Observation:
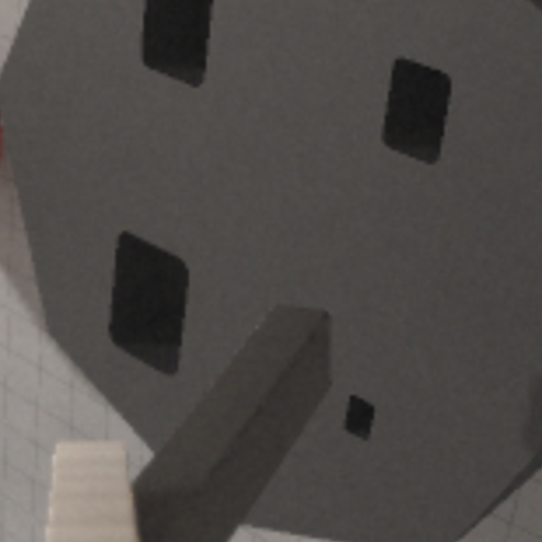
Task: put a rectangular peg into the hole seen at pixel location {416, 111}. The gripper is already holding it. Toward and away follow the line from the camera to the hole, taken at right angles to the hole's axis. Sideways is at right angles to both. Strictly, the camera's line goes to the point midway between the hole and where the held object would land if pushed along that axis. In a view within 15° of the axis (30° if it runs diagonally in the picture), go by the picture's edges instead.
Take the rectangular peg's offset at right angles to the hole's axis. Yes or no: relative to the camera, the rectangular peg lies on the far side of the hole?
Yes

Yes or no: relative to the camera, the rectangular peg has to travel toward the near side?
Yes

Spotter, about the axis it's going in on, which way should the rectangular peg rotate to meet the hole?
Clockwise

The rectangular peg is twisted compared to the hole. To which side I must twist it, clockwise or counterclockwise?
Clockwise

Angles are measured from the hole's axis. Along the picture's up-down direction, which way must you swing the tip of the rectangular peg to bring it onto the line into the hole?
Downward

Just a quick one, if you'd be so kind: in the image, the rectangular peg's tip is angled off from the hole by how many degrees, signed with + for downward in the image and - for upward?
-13°

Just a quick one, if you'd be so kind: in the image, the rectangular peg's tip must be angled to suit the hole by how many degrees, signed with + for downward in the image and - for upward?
+13°

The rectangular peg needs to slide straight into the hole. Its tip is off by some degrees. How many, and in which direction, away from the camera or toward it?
13 degrees, away from the camera.

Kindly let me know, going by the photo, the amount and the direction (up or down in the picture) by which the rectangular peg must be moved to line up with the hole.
Up, 16.7 mm

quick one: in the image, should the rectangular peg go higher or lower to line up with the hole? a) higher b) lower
a
